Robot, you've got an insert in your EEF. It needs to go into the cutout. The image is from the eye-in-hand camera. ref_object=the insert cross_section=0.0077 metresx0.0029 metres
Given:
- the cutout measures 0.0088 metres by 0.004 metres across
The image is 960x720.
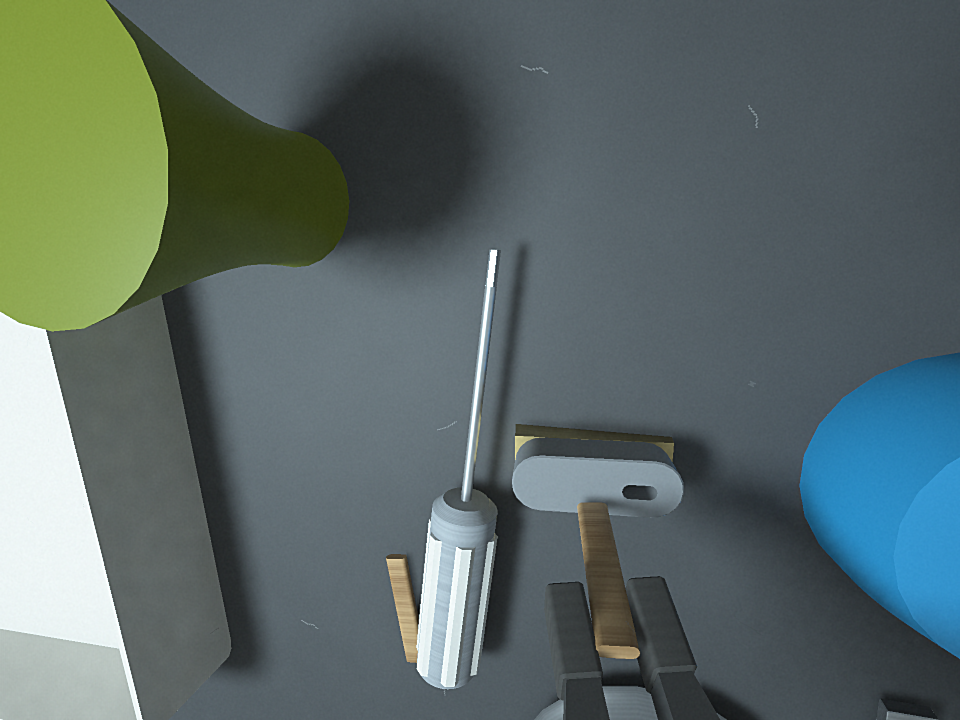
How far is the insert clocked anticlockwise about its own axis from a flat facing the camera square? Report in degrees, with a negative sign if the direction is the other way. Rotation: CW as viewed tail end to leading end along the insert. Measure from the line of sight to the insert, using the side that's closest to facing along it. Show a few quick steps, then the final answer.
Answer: Across its leading end, its midline runs from (577, 507) to (607, 507)
Square to the camera, that would run from (577, 509) to (607, 505)
So it's rolled about 9° clockwise
Answer: -9

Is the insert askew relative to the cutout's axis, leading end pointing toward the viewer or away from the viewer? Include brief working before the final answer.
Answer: Leading end at (592, 507)
30 mm back along its center line: (608, 599)
If it were straight, that would be at (605, 582)
The difference has a component of 19.1 px away from the viewer
At about 4.51 px/mm, that's 19.1 / 4.51 = 4.2 mm
Its tail end leans asin(4.2 / 30) = 8° that way, so its leading end points toward the viewer
Answer: toward

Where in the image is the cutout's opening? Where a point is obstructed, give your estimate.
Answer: (639, 492)

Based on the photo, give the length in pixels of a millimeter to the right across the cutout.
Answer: 4.0

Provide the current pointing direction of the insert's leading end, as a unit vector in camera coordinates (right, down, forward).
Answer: [0.11, -0.34, 0.94]

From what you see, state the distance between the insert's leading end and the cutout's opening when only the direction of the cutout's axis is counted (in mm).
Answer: 2.3 mm

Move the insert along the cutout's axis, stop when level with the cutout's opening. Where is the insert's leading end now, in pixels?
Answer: (591, 503)

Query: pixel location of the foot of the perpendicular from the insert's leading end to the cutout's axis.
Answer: (641, 496)
